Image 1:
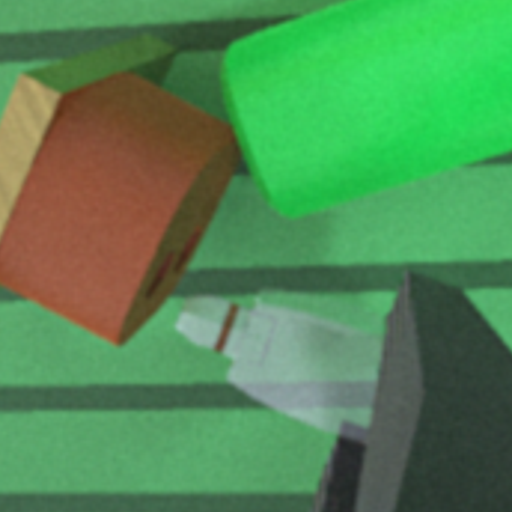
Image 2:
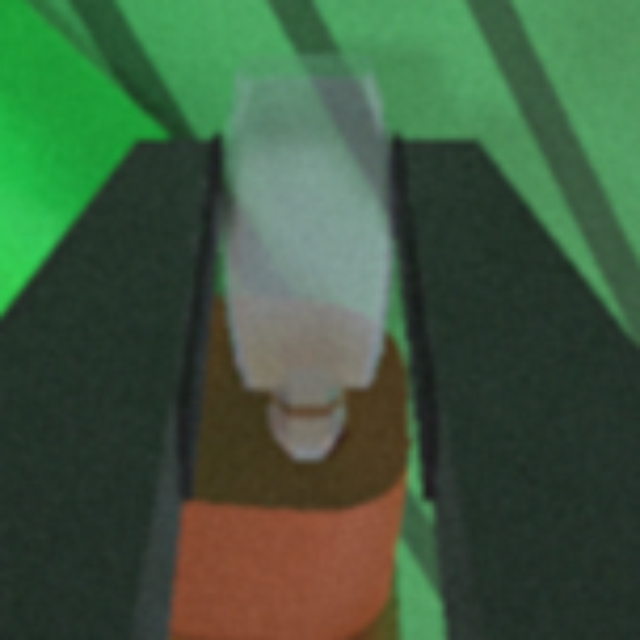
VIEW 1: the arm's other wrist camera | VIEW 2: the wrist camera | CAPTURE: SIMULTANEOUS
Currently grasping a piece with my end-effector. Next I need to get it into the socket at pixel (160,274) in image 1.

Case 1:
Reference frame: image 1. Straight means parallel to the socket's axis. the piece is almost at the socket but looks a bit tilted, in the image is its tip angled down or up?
its tip is angled down.
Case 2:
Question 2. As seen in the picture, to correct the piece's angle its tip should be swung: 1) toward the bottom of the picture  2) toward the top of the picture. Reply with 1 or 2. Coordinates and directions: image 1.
2
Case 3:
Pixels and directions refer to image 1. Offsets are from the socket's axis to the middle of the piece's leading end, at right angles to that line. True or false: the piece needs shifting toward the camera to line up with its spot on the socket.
False
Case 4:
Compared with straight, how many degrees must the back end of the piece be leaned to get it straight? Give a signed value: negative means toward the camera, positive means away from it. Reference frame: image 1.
-6°
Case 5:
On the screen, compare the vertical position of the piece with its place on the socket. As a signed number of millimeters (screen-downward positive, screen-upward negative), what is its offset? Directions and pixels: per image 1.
+2.7 mm
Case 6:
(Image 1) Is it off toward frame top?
No
